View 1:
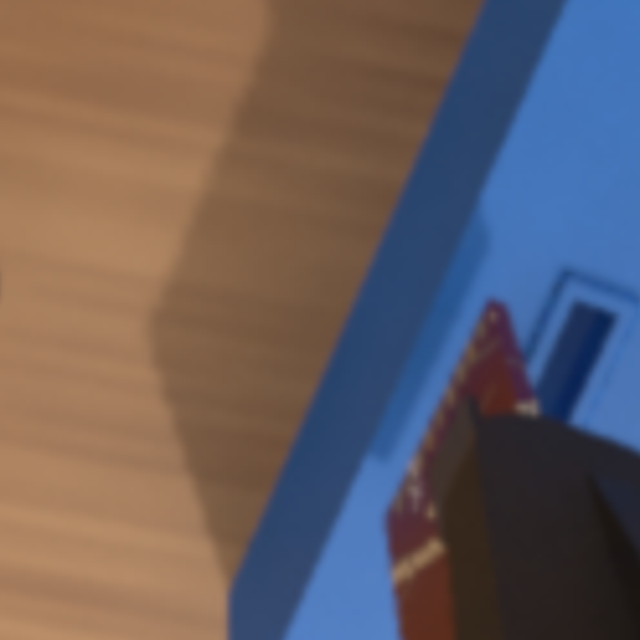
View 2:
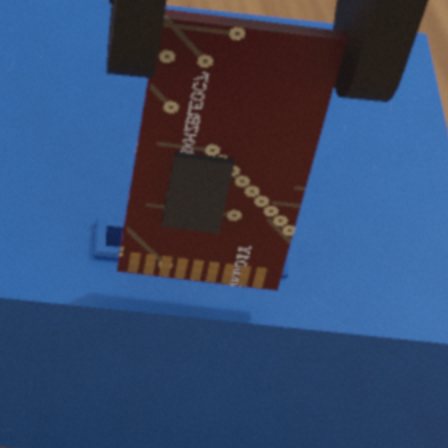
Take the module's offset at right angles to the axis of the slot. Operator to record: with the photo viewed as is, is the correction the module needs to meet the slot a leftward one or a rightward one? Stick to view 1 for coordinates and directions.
Rightward

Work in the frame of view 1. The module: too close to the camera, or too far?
Too close
